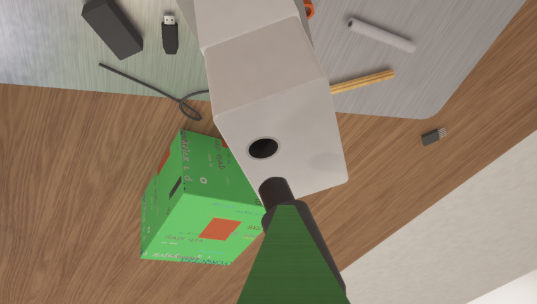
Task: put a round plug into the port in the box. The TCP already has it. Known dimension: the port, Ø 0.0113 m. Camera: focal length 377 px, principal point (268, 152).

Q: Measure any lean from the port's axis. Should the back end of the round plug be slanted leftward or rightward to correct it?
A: It should be slanted leftward.

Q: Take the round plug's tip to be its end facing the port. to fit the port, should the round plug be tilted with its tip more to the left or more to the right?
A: right

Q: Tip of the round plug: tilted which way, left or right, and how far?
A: 7° to the left

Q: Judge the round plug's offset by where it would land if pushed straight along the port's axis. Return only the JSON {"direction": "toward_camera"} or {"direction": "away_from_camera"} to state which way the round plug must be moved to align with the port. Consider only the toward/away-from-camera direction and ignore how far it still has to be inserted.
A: {"direction": "toward_camera"}
